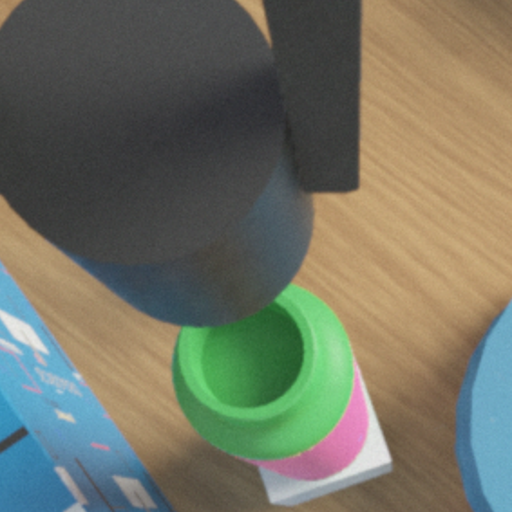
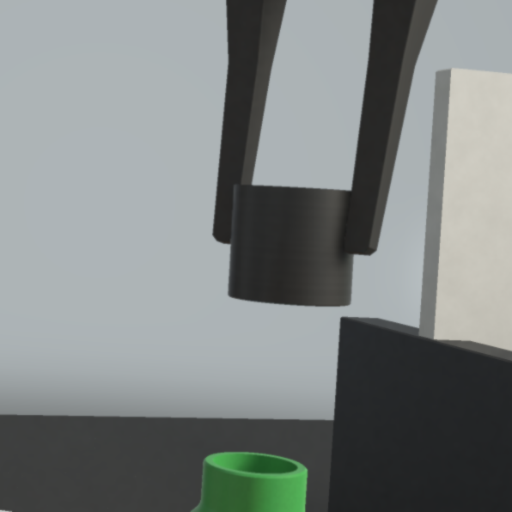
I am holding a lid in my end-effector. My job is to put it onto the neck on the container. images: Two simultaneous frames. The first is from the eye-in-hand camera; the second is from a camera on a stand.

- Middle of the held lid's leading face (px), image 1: [199, 213]
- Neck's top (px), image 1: [246, 351]
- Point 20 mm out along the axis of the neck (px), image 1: [221, 323]
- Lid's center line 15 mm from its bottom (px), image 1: [165, 162]
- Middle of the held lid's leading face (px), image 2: [288, 300]
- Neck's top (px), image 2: [255, 463]
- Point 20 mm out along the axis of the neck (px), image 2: [260, 375]
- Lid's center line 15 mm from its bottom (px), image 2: [292, 236]
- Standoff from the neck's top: 37.1 mm
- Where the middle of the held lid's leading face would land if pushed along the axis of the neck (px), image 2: [278, 458]
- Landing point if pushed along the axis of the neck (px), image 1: [251, 294]
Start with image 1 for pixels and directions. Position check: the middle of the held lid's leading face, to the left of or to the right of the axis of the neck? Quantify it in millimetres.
0.8 mm right
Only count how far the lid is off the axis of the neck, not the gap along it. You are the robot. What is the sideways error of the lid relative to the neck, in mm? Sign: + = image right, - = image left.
+0.8 mm
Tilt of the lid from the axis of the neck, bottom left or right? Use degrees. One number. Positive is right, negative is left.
0
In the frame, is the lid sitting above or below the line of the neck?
Above
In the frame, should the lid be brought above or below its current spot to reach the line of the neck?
Below
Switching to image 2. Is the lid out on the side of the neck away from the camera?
Yes
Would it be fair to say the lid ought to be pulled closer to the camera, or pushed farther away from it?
pulled
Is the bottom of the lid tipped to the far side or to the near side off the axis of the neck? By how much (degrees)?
0°
